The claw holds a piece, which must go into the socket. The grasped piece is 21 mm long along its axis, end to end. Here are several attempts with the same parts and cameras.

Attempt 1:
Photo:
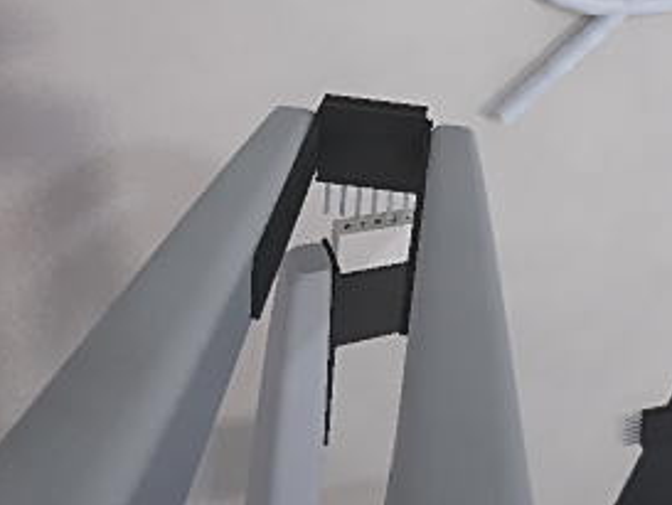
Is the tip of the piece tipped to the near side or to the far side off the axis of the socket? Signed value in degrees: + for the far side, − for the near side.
0
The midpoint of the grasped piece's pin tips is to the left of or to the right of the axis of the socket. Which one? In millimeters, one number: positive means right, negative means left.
-3
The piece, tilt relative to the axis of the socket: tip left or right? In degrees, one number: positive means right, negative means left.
0
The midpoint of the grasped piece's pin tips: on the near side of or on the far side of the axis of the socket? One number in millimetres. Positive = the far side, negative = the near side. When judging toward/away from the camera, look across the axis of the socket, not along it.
-1
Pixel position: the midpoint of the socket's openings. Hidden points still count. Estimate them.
[384, 219]
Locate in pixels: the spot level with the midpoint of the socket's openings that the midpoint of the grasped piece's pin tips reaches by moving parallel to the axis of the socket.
[364, 223]
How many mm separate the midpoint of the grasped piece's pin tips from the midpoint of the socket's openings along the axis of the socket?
1 mm

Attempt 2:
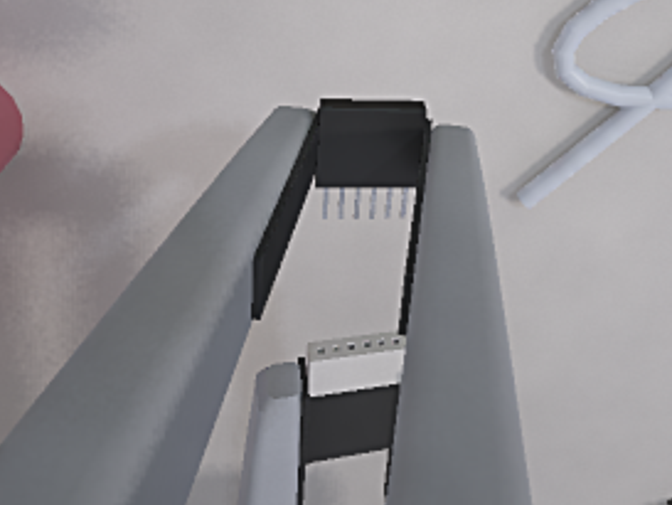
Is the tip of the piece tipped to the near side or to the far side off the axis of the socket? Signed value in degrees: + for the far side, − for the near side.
0
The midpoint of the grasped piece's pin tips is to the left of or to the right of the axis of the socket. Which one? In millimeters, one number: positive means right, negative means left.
-1
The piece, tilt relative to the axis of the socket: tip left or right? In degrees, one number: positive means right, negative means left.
0
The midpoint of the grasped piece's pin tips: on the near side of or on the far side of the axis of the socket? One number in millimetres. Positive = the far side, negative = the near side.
5
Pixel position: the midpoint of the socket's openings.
[359, 345]
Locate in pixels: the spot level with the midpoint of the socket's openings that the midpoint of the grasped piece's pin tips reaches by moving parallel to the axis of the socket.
[354, 324]
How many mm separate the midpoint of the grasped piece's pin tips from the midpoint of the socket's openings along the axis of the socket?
22 mm

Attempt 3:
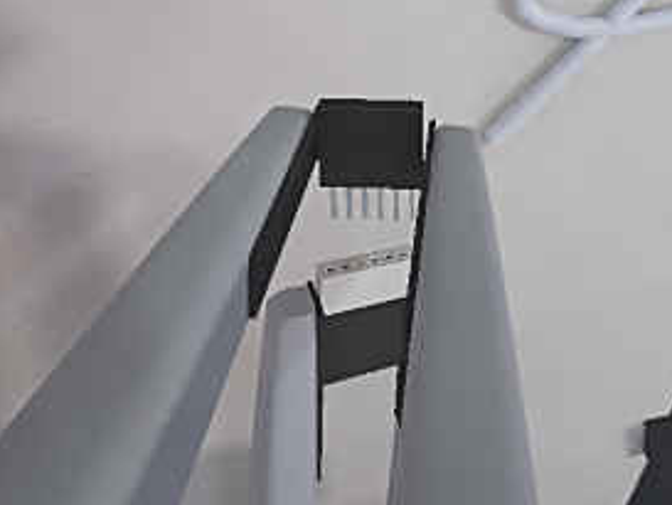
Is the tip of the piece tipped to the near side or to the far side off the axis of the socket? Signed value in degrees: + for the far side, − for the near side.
-1
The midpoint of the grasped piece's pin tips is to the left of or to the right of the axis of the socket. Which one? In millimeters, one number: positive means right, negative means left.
1
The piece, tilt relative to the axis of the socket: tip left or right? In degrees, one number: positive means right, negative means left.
4
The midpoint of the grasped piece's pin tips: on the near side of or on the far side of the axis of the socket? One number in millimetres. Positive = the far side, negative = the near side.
-2
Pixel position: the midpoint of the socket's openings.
[366, 261]
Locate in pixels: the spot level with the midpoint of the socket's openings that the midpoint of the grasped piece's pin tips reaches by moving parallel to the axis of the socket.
[370, 270]
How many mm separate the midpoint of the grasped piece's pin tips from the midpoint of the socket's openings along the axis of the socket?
10 mm

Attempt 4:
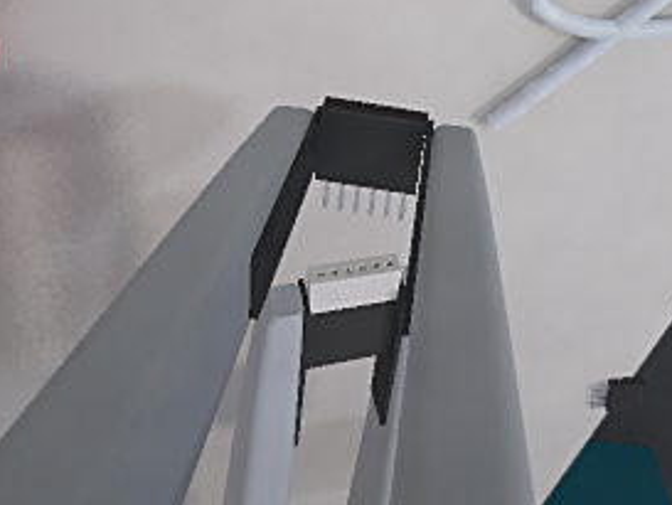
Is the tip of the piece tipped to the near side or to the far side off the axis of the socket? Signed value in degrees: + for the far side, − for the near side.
0
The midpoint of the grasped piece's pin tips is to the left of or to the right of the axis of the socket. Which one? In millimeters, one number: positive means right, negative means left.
0
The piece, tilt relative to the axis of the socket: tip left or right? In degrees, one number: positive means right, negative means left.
1
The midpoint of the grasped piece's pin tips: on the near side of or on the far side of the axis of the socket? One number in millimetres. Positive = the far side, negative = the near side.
-5
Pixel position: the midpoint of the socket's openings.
[355, 268]
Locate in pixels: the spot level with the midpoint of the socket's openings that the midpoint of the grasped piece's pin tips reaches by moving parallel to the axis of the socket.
[352, 290]
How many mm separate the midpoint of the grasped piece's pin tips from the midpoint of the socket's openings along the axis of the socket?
18 mm

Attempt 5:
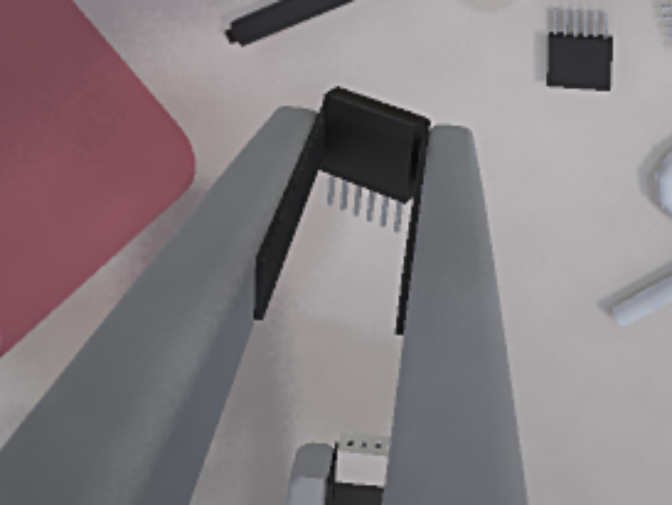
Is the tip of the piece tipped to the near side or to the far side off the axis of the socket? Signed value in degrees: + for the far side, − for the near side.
0
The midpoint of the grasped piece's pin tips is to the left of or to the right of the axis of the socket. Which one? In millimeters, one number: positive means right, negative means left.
-8
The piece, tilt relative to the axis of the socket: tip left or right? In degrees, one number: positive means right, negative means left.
-1
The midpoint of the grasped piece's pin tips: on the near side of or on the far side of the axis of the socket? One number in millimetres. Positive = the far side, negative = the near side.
1
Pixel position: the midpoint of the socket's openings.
[384, 446]
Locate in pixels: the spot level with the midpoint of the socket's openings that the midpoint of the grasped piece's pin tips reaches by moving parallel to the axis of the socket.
[343, 436]
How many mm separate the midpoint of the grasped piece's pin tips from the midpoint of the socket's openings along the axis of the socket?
48 mm

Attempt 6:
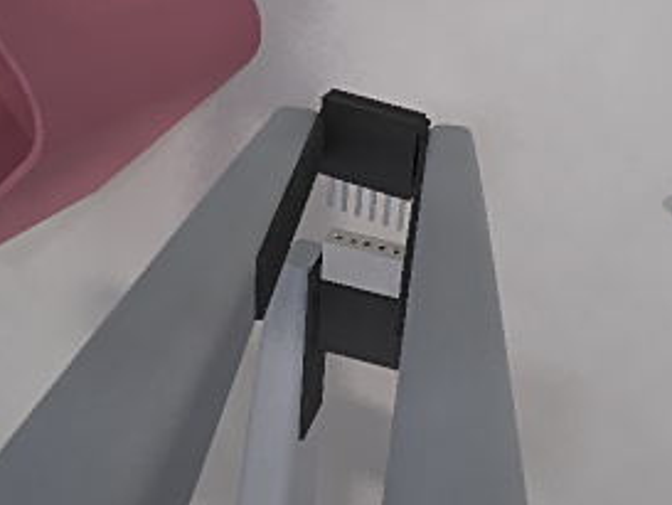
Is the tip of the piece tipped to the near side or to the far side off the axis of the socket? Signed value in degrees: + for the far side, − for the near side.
0
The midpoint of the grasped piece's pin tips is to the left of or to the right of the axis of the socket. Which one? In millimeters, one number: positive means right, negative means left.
-2
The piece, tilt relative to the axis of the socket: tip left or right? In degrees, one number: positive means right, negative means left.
0
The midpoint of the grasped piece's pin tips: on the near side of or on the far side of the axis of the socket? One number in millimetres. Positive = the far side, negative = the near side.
-1
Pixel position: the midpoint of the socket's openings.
[374, 245]
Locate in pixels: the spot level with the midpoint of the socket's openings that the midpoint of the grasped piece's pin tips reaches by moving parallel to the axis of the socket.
[361, 248]
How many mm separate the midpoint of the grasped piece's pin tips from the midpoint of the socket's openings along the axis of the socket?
6 mm

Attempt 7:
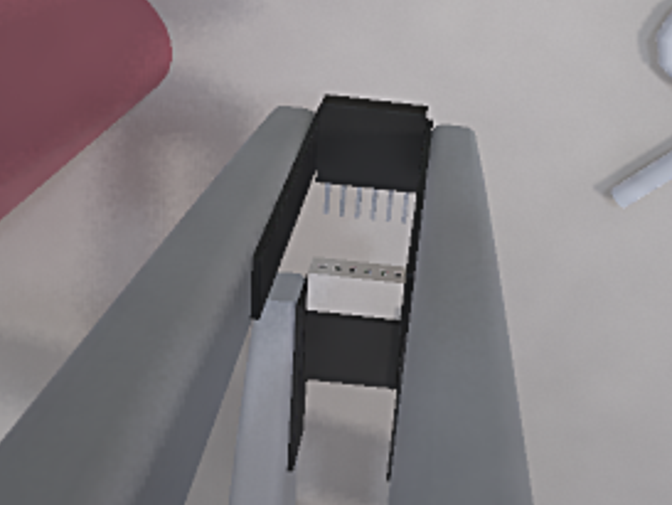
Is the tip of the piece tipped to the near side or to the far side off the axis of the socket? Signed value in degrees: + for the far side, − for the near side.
0
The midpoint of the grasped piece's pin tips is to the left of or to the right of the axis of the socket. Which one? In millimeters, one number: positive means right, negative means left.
0
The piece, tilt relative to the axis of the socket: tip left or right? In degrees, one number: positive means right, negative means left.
0
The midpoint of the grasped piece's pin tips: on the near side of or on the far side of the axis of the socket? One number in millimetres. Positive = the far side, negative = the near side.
0
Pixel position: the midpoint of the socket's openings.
[360, 270]
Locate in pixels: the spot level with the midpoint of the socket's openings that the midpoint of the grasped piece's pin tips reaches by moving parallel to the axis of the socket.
[360, 270]
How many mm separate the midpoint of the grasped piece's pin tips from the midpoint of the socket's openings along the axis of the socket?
11 mm

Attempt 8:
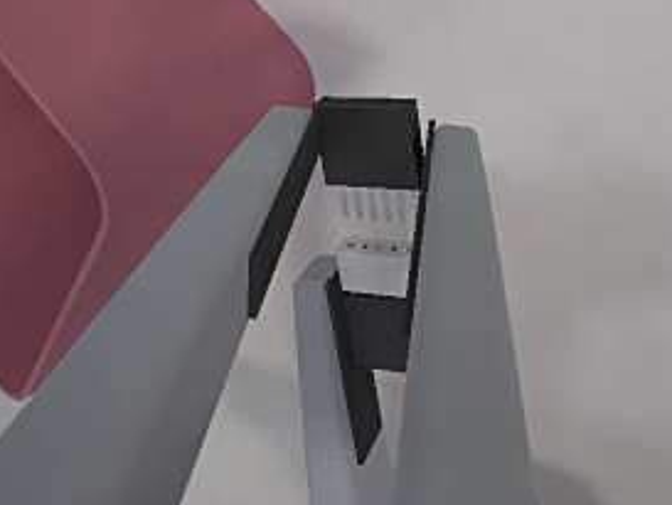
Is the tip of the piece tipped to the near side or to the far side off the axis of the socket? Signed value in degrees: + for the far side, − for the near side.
0
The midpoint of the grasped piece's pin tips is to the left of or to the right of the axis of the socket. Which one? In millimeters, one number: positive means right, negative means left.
0
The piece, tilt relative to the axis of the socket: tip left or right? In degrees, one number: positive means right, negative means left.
0
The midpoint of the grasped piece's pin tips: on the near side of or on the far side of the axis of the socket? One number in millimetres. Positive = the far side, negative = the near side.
0
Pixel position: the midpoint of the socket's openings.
[386, 247]
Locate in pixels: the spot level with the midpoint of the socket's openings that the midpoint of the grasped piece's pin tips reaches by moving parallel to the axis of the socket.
[386, 247]
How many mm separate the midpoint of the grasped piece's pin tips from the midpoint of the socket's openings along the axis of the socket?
5 mm
